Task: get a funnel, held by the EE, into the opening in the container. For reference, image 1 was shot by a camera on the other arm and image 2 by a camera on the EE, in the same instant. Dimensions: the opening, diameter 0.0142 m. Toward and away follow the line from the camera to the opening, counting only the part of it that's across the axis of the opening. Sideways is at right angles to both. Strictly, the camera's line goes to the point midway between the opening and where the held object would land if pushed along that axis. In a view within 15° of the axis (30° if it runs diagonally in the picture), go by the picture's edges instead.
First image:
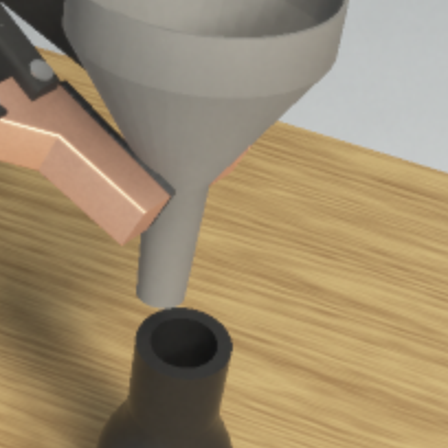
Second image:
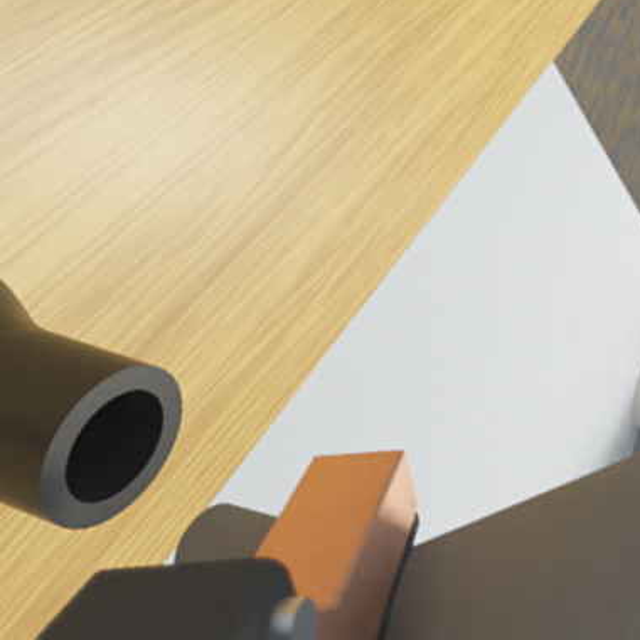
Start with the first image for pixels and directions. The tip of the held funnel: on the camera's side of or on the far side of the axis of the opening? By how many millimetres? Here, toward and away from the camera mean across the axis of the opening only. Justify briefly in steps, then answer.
The first image: tip at (160,294), opening at (184,342)
The second image: tip at (210,544), opening at (117,445)
Let g be the gap along the axis, d the offset away from the first image's camera, and s the offset to the right in the first image
s ≈ -6.3 mm
In the first image it looks 8.7 mm out along the axis: 0.68 g + 0.73 d + 0.01 s = 8.7
In the second image it looks 14.9 mm out along the axis: 0.78 g - 0.63 d + 0.06 s = 14.9
Solving: g = 16.7 mm, d = -3.6 mm
Answer: camera's side, 3.6 mm

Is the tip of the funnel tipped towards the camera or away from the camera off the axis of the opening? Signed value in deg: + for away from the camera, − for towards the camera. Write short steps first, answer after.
Tip at (160,294)
50 mm back along its center line: (195,61)
If it were straight, that would be at (190,88)
The difference has a component of 31.4 px away from the camera
At about 3.53 px/mm, that's 31.4 / 3.53 = 8.9 mm
Its back end leans asin(8.9 / 50) = 10° that way, so its tip points towards the camera
Answer: -10

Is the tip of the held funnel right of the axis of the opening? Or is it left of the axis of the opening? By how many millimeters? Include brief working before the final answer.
Tip at (160,294), opening at (184,342)
Gap along the axis ≈ 16.8 mm
Pushed straight in, it lands at (152,350)
Its miss has a component of 30.3 px left
Scale that way ≈ 4.81 px/mm
Offset = 30.3 / 4.81 = 6.3 mm
Answer: left, 6.3 mm
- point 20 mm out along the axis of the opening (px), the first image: (195,274)
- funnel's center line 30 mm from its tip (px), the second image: (408,619)
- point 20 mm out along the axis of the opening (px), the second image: (247,492)
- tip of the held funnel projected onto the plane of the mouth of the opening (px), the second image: (101,503)
